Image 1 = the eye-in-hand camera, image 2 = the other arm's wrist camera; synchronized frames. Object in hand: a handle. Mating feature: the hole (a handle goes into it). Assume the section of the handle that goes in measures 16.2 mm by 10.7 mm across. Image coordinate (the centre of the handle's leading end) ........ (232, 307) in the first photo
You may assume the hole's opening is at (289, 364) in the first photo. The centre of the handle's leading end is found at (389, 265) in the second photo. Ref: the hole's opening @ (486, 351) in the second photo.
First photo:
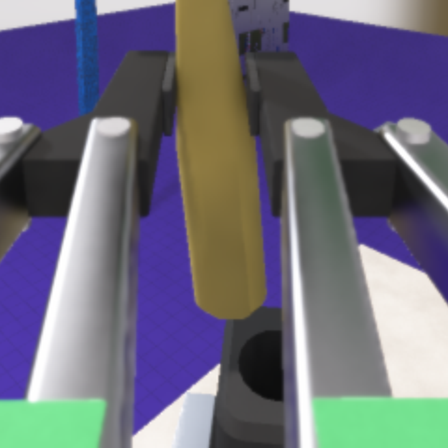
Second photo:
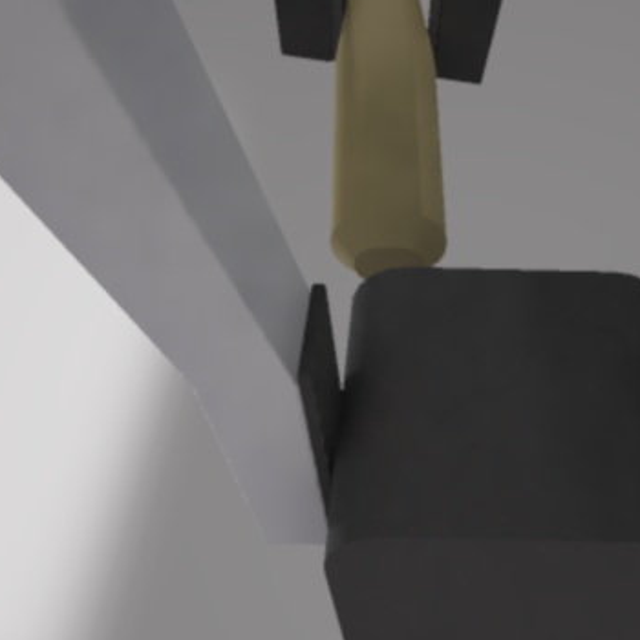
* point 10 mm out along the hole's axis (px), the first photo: (290, 330)
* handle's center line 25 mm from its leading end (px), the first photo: (222, 214)

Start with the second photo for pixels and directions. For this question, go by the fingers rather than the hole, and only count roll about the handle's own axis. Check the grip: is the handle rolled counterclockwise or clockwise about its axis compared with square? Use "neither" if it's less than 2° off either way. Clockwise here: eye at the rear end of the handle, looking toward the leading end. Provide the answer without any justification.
clockwise
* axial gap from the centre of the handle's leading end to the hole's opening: 15 mm
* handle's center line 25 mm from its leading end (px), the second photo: (386, 143)
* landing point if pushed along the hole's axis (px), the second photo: (382, 350)

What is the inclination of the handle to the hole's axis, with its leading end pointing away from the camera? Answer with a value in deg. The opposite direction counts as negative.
1

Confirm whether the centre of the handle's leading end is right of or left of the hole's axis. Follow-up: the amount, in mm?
13 mm left

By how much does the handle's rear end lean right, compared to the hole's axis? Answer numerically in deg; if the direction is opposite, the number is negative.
-4

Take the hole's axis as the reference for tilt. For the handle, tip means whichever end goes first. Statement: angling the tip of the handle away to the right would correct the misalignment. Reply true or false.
false
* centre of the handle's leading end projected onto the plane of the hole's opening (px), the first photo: (232, 358)

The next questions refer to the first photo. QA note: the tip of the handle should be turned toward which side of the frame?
Left

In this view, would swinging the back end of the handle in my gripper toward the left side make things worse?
Yes
